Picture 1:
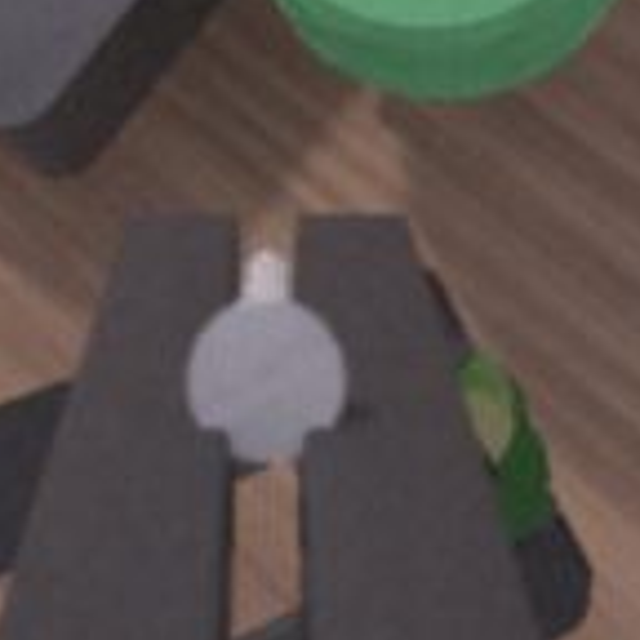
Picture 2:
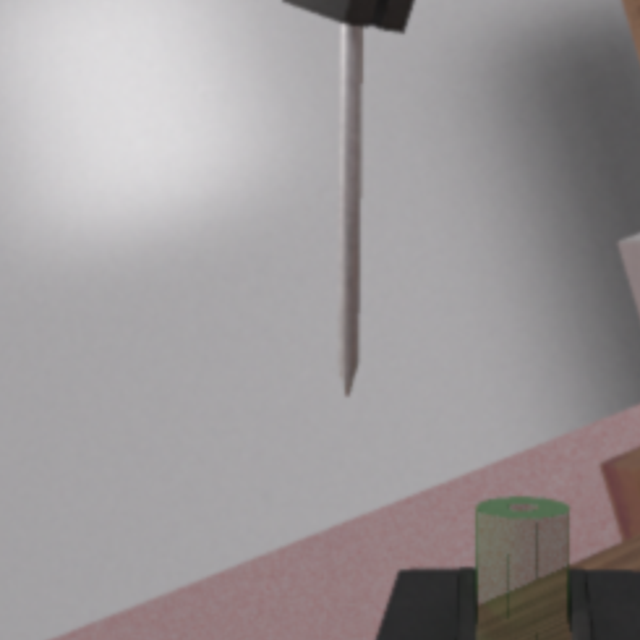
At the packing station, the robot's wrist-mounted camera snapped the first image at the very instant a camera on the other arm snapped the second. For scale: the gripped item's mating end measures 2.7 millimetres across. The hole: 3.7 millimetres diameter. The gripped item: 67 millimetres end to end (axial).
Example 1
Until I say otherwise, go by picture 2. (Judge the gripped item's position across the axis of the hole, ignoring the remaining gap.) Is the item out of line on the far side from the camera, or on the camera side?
On the camera side, 5.7 mm.
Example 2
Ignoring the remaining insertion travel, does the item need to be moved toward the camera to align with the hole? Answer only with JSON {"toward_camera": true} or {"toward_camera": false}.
{"toward_camera": false}
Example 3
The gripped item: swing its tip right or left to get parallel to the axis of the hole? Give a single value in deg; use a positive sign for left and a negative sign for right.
0
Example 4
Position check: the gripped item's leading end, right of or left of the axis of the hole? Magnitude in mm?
21.2 mm left
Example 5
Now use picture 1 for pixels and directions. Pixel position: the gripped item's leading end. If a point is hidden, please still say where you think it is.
[267, 268]
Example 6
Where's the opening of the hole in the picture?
[473, 474]
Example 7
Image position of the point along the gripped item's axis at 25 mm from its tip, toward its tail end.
[267, 296]
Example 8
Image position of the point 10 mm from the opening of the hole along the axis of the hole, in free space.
[486, 497]
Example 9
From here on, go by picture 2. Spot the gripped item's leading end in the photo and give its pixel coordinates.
[347, 396]
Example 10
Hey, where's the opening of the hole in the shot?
[523, 507]
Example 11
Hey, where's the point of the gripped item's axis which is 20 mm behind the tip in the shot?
[349, 226]
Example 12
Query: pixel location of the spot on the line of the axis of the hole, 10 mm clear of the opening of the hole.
[524, 425]
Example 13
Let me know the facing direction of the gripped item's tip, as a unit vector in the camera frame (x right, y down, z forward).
[-0.01, 1.00, -0.01]
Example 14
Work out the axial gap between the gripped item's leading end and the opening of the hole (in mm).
14.3
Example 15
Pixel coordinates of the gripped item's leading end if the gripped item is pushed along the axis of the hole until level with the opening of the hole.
[345, 518]
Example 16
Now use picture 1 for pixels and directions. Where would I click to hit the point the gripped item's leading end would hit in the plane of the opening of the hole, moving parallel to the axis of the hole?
[267, 256]
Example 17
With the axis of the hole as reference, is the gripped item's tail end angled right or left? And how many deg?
0°
